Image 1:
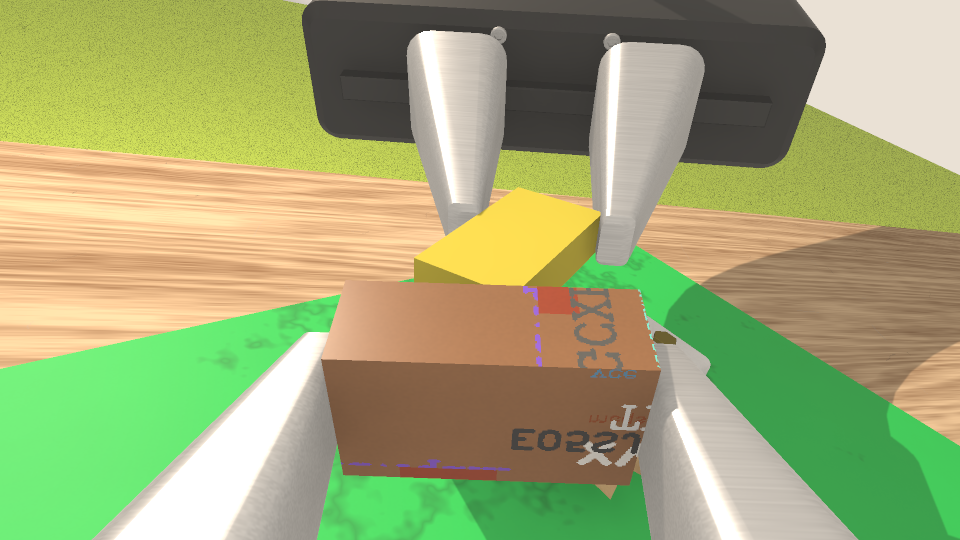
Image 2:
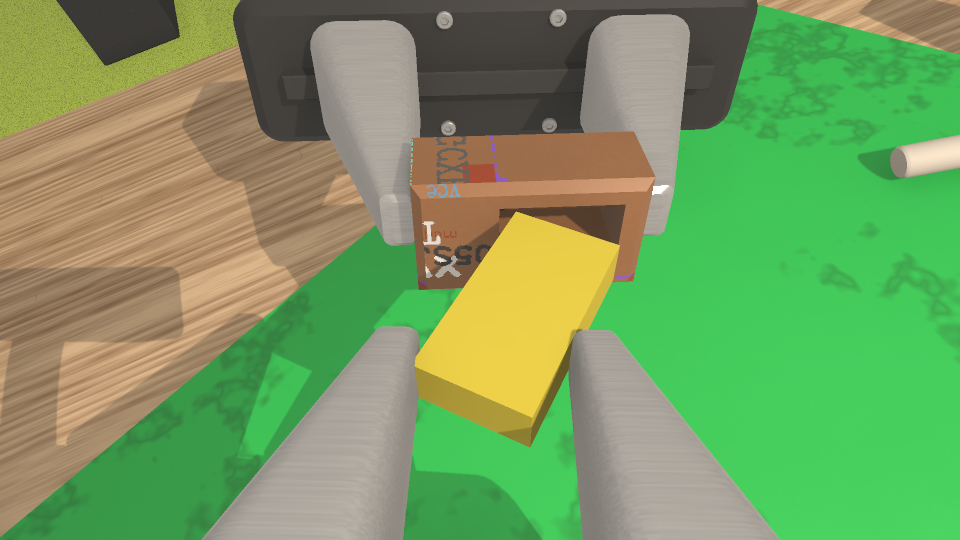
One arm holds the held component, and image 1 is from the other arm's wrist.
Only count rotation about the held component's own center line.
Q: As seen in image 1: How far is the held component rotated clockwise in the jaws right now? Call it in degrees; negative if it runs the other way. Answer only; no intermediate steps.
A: 1

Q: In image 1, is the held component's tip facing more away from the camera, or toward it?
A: Toward
